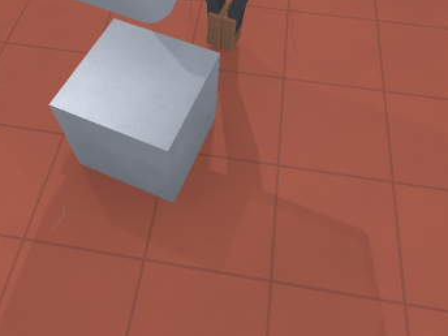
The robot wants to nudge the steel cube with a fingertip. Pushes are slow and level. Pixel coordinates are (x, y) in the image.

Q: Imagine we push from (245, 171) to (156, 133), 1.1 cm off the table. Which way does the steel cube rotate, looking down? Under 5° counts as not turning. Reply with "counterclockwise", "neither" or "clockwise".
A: neither
